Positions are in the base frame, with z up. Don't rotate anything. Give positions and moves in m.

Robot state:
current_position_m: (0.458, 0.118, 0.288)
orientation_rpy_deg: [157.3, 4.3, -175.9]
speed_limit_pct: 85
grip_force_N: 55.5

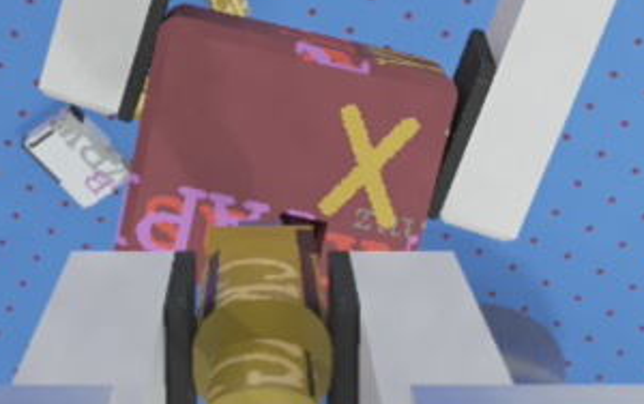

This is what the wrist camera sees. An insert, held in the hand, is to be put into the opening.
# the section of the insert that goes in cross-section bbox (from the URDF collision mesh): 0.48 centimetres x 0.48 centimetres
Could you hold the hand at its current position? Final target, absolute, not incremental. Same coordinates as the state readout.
(0.458, 0.118, 0.288)

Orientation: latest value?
[157.3, 4.3, -175.9]
